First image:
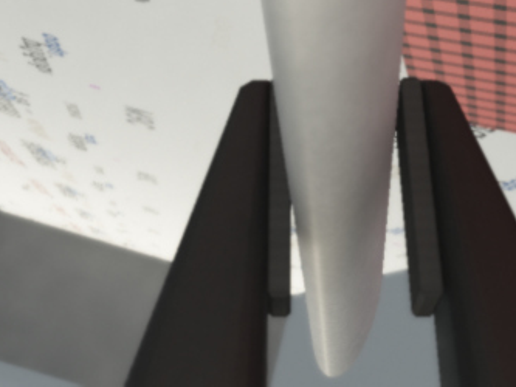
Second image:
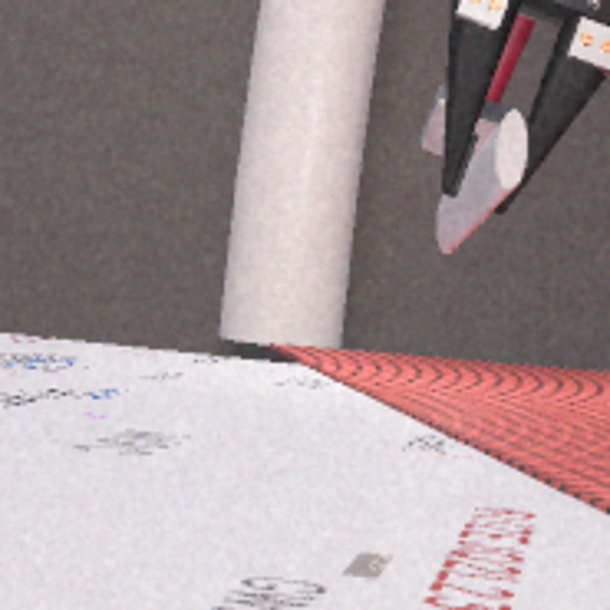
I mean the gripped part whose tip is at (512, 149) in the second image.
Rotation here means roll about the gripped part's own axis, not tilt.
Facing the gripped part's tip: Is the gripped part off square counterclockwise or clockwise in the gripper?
Counterclockwise
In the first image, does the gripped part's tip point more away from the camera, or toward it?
Away
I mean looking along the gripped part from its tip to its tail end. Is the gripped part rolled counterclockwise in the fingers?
Yes
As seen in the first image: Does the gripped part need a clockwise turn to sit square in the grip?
No
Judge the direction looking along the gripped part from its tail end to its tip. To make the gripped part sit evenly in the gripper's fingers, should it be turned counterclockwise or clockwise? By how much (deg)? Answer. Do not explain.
15° counterclockwise
